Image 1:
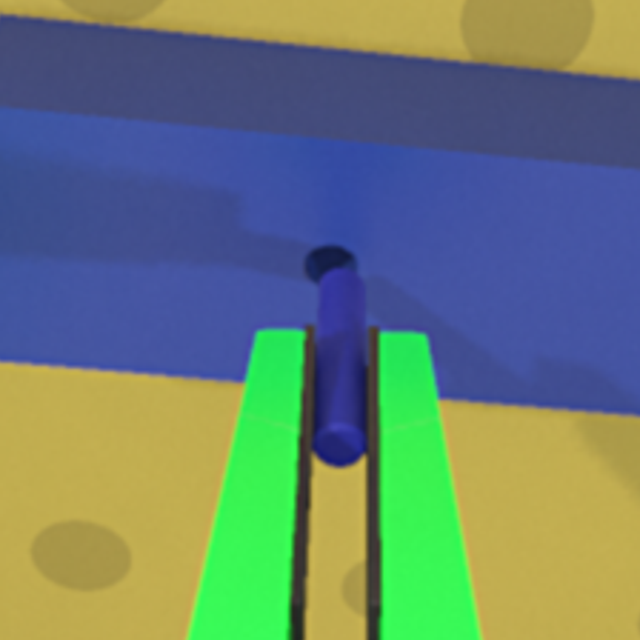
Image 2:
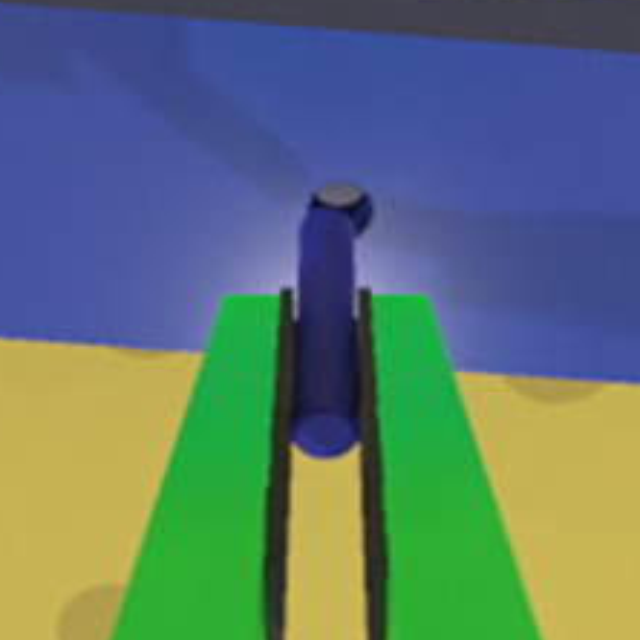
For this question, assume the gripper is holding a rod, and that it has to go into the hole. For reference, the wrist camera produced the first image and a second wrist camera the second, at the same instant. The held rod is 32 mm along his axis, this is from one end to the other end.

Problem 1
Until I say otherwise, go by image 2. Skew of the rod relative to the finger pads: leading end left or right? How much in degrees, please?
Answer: 0°

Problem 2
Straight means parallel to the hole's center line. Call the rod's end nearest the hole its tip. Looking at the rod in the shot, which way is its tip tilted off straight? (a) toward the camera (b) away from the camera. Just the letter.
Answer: a

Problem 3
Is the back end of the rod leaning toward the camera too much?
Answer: No
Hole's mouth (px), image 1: [331, 268]
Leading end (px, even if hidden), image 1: [341, 286]
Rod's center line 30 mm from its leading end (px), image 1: [339, 438]
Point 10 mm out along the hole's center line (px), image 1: [329, 320]
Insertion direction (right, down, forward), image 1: [-0.01, -0.62, 0.78]
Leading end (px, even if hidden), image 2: [326, 228]
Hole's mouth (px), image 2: [339, 211]
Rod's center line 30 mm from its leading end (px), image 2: [325, 423]
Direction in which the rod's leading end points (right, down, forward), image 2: [0.00, -0.51, 0.86]
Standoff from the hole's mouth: 3.8 mm
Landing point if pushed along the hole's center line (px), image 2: [326, 213]
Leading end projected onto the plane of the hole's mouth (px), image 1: [342, 267]

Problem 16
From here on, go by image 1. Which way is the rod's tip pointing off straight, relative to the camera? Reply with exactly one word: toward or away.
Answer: away

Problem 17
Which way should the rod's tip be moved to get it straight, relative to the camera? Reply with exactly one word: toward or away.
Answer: toward

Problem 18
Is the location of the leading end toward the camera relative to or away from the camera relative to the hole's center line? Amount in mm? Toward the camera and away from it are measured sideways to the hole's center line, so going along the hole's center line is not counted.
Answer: Toward, 0.2 mm
